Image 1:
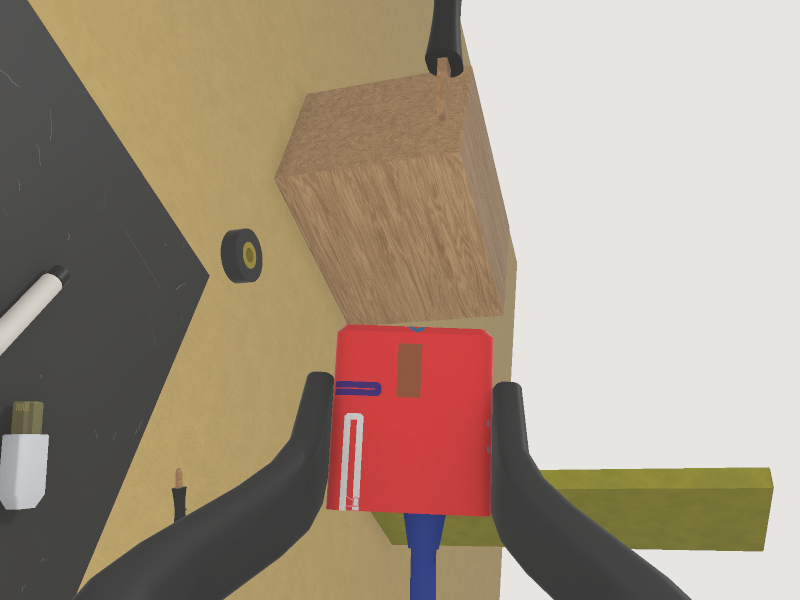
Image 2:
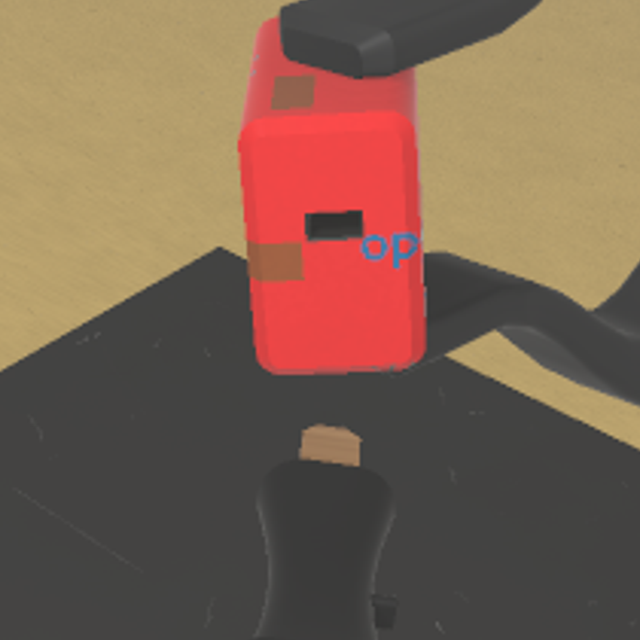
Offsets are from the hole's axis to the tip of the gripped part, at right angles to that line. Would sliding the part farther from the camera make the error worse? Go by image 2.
No
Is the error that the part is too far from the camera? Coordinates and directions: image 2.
No
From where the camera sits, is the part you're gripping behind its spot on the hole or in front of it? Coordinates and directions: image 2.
In front
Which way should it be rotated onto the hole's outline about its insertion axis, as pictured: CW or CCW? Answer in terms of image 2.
CCW
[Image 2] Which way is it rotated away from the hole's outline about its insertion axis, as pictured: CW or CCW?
CW
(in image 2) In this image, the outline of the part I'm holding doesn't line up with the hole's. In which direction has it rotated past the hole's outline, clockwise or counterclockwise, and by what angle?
Clockwise, 12°.
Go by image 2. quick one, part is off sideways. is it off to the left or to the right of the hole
to the right
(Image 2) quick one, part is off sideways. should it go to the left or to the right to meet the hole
to the left
